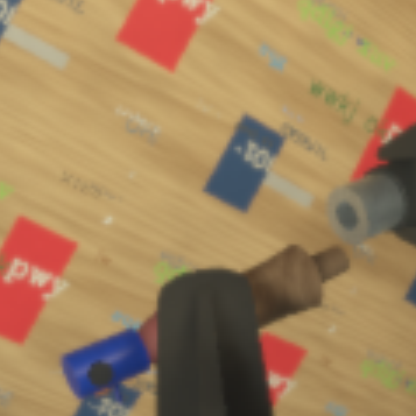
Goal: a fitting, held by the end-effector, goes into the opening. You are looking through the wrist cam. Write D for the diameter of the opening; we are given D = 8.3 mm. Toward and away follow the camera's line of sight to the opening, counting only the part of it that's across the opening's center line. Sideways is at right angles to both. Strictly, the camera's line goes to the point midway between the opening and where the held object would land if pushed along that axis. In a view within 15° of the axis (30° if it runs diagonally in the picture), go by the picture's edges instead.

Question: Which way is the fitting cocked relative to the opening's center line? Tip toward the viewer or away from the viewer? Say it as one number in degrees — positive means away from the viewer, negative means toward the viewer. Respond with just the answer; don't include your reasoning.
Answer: -5
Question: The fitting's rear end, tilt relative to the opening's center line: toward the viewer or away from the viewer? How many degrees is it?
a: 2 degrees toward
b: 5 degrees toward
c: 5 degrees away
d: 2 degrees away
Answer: c
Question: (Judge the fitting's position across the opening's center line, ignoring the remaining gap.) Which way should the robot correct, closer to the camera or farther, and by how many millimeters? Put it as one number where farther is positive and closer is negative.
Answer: -9.0 mm
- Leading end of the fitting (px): (340, 258)
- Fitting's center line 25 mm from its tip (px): (266, 293)
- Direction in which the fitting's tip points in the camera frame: [0.90, -0.29, 0.32]
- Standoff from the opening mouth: 0.0005 m
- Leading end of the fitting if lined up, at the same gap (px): (345, 216)
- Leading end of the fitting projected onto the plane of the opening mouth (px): (341, 257)
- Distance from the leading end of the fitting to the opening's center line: 0.0134 m
